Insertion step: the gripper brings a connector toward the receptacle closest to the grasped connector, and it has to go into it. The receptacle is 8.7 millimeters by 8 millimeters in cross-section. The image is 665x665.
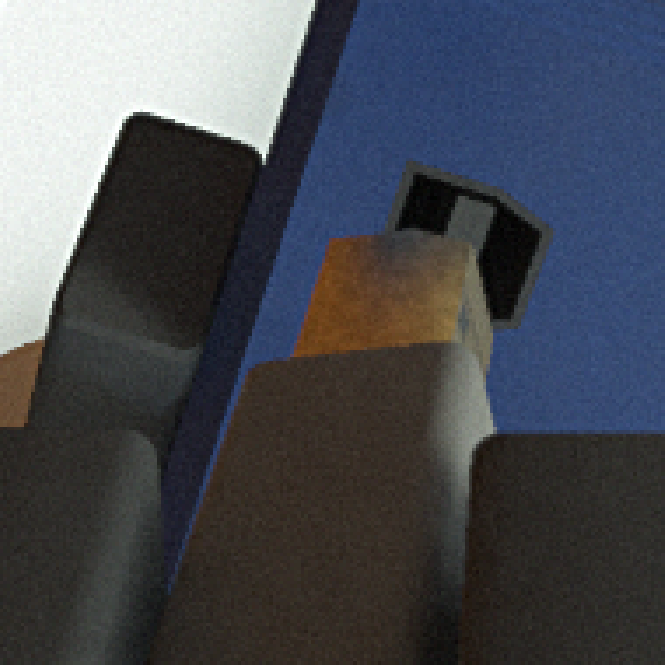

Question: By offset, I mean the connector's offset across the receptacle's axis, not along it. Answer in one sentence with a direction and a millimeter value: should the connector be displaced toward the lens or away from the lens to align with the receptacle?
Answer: It should be displaced 3.7 mm away from the lens.
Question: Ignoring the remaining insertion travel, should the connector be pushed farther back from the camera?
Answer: Yes.
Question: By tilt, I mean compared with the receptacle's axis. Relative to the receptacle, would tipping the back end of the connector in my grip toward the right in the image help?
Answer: Yes
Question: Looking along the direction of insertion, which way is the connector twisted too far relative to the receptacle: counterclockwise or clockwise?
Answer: counterclockwise
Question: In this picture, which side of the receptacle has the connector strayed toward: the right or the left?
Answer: It has strayed toward the left.
